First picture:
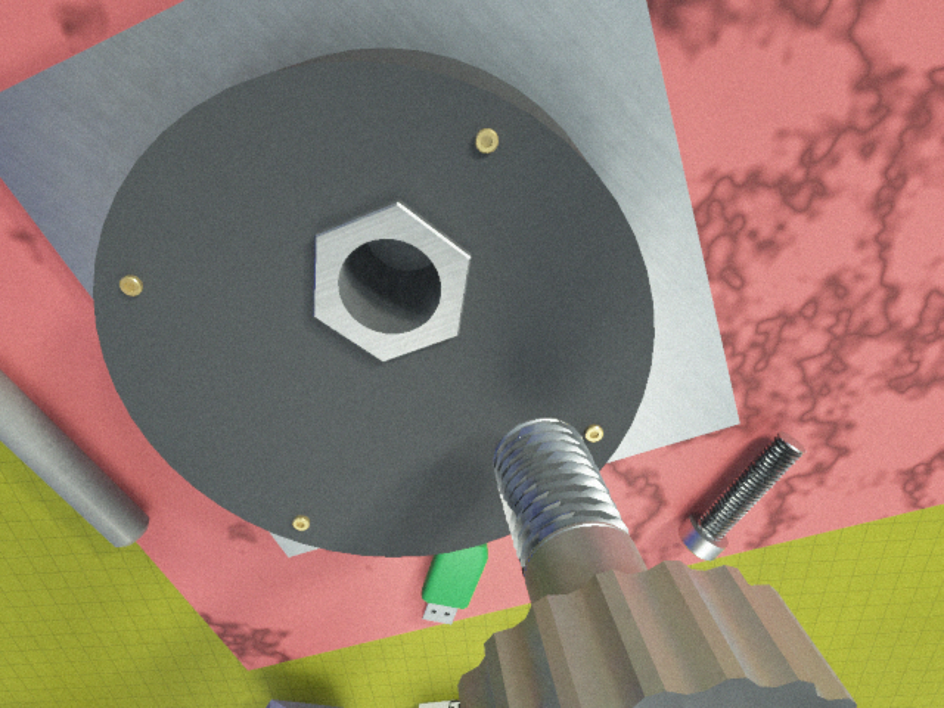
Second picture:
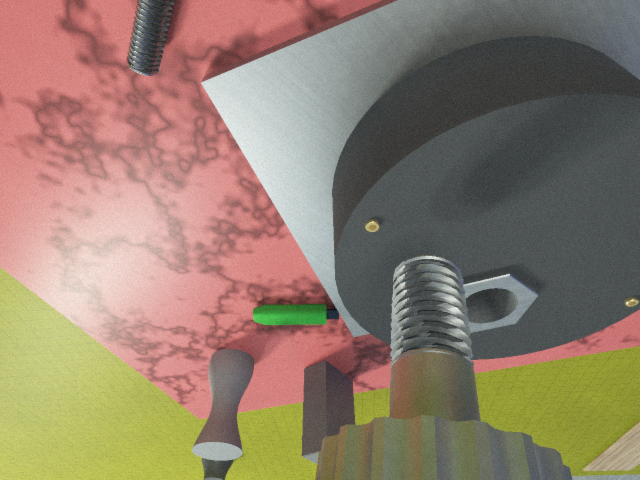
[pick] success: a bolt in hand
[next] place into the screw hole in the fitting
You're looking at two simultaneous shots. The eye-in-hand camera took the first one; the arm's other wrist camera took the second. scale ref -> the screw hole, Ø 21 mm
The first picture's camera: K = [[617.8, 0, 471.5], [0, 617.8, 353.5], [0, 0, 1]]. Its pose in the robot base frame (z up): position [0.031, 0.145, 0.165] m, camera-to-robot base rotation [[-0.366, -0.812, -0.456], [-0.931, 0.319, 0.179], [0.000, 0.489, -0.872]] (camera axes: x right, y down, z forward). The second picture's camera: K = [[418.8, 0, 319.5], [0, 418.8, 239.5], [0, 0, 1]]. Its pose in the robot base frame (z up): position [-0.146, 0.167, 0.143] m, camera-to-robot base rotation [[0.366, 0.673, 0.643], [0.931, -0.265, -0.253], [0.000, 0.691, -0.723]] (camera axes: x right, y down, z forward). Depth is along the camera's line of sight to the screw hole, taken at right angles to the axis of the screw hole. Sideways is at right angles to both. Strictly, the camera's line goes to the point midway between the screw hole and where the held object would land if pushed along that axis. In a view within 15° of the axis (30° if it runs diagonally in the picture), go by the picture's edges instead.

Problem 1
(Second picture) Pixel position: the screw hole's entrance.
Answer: (488, 306)
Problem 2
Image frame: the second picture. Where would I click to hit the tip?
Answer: (427, 276)
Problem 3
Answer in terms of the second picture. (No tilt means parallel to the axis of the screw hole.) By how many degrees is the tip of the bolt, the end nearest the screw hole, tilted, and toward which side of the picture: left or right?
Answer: 8° to the right
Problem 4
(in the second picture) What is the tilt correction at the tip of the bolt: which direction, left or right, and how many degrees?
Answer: Left, 8°
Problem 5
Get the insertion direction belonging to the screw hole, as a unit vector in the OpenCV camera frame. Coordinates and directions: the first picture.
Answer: [0.00, -0.49, 0.87]
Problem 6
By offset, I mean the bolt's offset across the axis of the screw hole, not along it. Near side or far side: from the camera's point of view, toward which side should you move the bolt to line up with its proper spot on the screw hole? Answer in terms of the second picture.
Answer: Far side
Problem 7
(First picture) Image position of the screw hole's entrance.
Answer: (389, 288)
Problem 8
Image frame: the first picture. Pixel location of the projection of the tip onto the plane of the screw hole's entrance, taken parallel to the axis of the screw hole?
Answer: (532, 417)
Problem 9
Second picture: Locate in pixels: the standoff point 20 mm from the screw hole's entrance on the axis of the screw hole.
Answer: (505, 355)
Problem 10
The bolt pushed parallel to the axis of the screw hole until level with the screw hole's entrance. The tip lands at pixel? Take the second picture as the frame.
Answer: (419, 244)
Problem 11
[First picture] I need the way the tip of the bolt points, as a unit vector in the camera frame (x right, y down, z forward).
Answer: [-0.15, -0.48, 0.87]
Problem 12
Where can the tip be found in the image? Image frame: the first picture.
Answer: (537, 454)
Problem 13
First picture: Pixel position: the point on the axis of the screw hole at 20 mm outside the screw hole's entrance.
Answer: (376, 333)
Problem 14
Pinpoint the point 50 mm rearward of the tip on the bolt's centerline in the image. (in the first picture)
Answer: (622, 675)
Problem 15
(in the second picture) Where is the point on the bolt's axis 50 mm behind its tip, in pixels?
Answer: (435, 459)
